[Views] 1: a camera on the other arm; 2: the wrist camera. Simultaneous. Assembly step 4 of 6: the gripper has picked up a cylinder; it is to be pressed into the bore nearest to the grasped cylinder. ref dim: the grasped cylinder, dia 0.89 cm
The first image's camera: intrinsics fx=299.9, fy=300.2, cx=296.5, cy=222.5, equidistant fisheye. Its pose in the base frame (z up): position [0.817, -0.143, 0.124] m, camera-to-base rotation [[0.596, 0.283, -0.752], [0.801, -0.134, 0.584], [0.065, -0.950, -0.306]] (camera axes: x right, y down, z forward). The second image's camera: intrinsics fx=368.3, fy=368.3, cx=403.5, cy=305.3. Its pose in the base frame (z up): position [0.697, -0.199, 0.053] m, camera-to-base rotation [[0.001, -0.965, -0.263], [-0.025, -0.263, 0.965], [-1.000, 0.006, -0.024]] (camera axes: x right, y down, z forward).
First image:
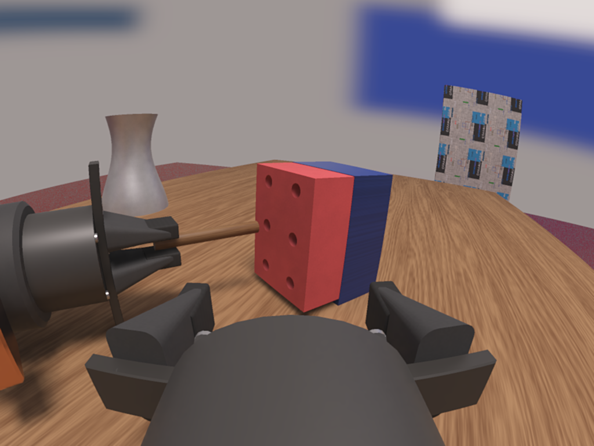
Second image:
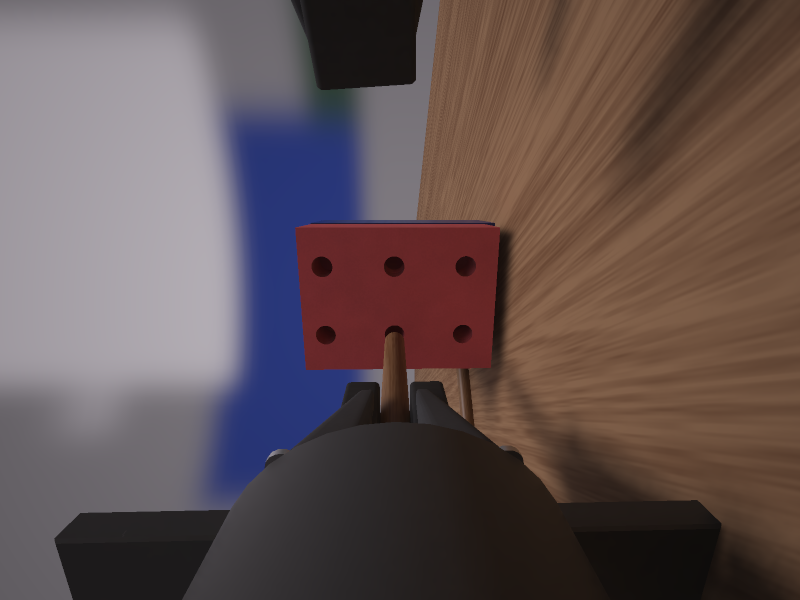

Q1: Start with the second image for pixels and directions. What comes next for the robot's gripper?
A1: It's lined up and straight, so slide it straight in.
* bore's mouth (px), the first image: (266, 225)
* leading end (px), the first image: (256, 226)
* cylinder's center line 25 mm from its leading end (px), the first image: (224, 231)
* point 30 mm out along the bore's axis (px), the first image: (230, 231)
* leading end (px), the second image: (394, 341)
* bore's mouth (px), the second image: (394, 334)
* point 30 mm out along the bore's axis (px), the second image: (394, 359)
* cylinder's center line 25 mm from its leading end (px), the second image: (394, 364)
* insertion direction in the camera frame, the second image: [-0.03, -0.26, 0.96]
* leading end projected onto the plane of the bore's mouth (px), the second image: (394, 334)
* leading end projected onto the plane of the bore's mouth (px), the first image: (266, 225)
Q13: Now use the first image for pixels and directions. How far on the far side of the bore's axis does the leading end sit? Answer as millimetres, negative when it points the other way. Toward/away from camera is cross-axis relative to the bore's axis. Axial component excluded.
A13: 0.0
